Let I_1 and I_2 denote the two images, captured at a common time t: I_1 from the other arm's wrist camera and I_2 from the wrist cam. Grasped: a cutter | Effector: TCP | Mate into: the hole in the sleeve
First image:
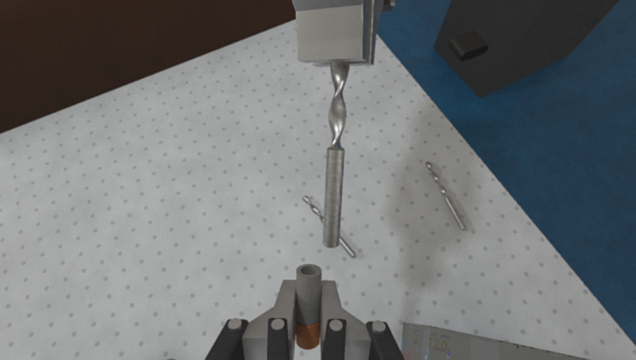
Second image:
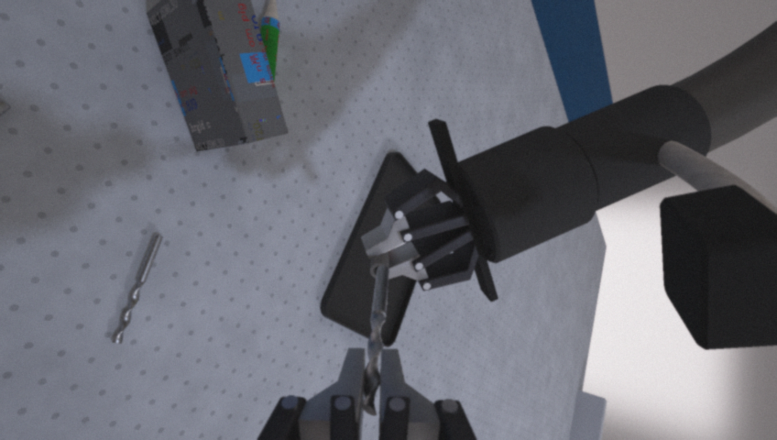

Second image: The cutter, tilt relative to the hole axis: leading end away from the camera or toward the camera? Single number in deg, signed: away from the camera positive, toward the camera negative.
0
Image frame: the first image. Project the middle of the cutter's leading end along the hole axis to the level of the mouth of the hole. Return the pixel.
(329, 278)
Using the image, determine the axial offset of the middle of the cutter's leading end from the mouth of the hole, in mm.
13.9
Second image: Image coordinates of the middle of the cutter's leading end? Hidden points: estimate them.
(383, 270)
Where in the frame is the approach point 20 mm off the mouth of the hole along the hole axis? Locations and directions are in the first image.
(309, 224)
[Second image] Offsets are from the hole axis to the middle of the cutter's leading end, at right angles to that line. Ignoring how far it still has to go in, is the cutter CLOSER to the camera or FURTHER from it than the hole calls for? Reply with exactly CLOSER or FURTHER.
CLOSER
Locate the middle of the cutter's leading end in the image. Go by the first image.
(330, 245)
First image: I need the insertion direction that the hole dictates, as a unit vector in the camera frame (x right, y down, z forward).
[-0.02, 0.97, 0.23]
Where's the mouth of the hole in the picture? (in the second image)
(379, 271)
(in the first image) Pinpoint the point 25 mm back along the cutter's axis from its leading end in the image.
(334, 181)
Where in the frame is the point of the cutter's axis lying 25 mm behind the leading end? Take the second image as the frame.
(380, 299)
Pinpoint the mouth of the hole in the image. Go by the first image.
(308, 270)
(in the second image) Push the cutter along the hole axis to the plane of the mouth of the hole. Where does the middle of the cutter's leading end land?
(383, 256)
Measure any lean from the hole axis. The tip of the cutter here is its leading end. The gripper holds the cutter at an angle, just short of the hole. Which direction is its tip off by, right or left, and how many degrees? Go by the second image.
Right, 2 degrees
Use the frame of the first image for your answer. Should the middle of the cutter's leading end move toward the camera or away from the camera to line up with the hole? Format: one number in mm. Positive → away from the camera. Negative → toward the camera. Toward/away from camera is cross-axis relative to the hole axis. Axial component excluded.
5.4
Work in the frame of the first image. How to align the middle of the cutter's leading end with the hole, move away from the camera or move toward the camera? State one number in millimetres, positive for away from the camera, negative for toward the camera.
5.4
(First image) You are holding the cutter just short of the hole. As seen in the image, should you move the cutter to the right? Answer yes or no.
No
